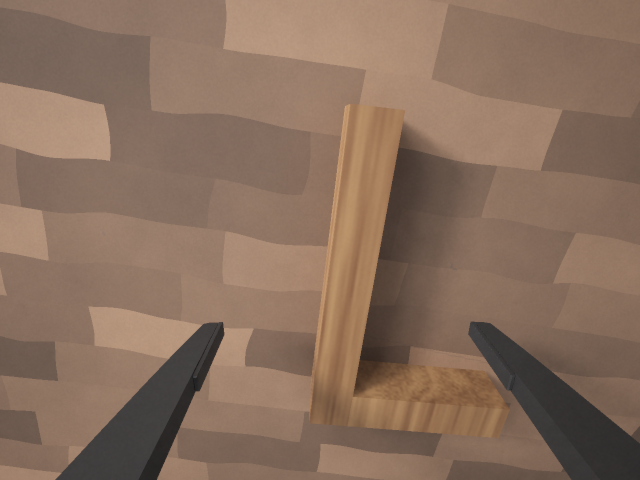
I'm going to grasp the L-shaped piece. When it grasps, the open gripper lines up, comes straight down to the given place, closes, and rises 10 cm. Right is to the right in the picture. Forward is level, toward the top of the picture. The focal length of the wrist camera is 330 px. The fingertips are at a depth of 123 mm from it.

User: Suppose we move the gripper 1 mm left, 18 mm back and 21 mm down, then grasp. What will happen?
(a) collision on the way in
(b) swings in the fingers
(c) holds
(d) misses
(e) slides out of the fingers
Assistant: c

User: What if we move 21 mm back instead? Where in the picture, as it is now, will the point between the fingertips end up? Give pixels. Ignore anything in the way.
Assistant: (345, 371)

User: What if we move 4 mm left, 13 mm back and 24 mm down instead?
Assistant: (333, 320)
